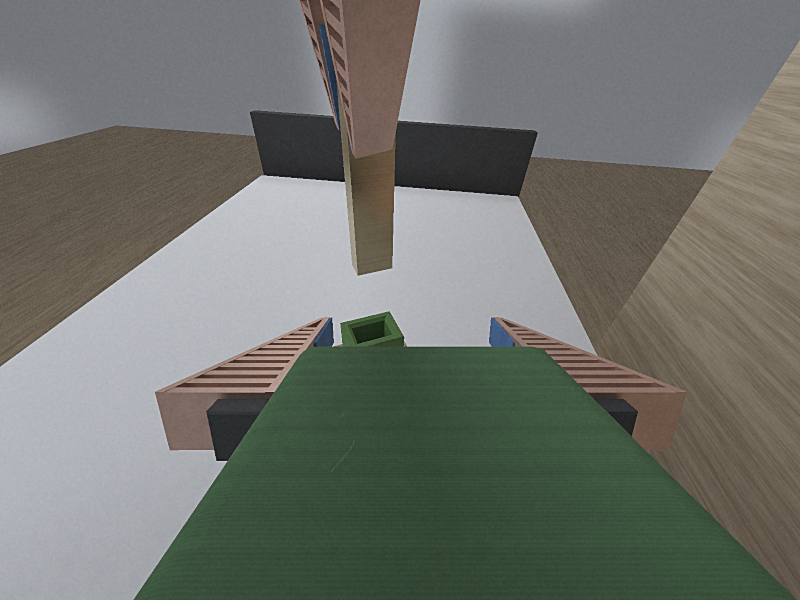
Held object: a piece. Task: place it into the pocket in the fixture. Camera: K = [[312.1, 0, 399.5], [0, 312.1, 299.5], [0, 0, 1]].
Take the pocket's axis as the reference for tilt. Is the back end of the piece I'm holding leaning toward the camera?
Yes.
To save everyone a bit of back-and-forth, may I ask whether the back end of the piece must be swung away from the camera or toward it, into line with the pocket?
Away
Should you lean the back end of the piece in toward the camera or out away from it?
away
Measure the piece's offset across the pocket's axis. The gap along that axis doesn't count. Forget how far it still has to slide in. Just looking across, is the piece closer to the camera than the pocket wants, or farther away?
closer
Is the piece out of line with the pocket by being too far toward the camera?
Yes
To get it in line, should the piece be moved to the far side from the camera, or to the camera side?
To the far side from the camera, 2.3 mm.
